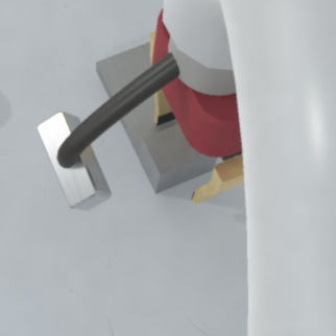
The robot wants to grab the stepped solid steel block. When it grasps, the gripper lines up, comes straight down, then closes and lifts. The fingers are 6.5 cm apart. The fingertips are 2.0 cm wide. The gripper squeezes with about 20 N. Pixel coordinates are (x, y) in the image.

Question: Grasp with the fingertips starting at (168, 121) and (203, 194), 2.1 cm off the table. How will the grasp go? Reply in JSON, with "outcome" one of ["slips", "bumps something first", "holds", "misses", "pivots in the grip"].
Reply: {"outcome": "holds"}
